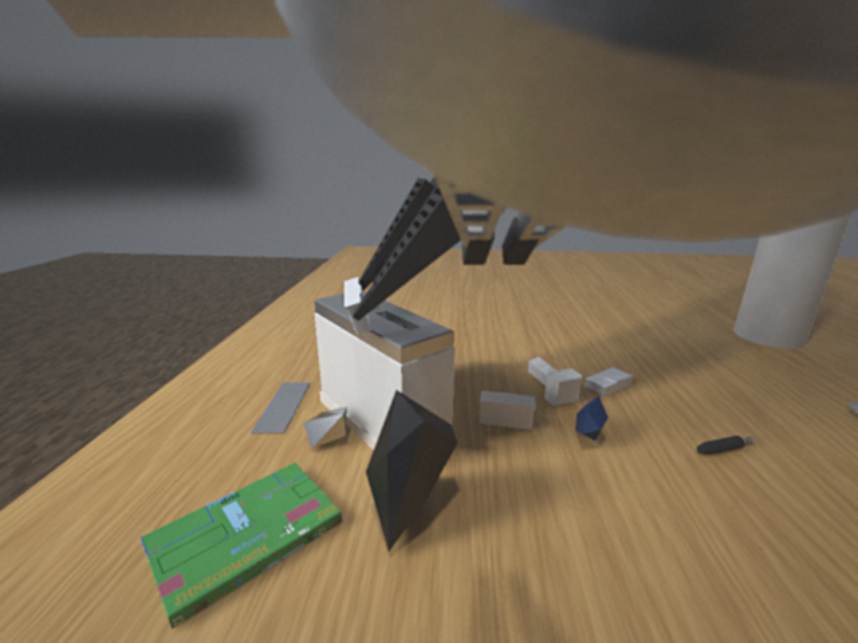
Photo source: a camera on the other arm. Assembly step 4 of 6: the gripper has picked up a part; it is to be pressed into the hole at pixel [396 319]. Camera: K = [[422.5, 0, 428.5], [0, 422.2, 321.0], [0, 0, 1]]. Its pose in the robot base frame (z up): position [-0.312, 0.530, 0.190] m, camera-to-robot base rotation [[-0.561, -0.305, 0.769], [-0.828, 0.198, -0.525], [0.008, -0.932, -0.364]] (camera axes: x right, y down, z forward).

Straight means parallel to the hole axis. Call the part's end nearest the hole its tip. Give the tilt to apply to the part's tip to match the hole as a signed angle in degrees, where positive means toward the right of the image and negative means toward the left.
-16°
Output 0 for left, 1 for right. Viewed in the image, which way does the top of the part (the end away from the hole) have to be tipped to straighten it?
1
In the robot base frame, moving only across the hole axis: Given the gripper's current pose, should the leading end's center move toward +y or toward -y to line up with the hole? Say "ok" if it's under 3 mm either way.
-y
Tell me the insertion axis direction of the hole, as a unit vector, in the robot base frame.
[0.00, 0.00, -1.00]
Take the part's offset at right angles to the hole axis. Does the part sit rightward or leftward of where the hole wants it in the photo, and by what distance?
Leftward, 22 mm
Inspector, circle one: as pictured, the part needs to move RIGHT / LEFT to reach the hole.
Right
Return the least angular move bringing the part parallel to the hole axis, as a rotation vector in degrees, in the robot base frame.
[17, -2, 0]
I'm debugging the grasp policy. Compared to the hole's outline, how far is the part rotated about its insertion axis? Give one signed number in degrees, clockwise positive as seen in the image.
30°
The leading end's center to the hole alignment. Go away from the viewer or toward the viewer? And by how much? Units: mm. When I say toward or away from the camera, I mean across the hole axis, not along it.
Can't tell exactly from this view: probably between 6 mm away and 17 mm away. A closer look or another angle would help.
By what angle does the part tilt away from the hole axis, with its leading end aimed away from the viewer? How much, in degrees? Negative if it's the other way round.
6
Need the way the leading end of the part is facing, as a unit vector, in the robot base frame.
[-0.04, -0.29, -0.96]
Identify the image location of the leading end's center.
(362, 318)
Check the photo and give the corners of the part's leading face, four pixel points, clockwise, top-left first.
(355, 308), (367, 304), (370, 330), (357, 335)
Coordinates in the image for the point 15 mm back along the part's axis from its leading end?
(354, 298)
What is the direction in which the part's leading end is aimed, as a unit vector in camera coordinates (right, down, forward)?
[0.26, 0.84, 0.47]
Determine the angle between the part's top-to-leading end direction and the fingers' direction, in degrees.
58 deg
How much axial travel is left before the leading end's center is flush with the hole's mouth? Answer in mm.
5 mm
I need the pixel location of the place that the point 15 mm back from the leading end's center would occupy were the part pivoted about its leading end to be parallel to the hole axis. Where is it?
(361, 296)
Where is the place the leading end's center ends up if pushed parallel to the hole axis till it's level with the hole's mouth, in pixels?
(362, 326)
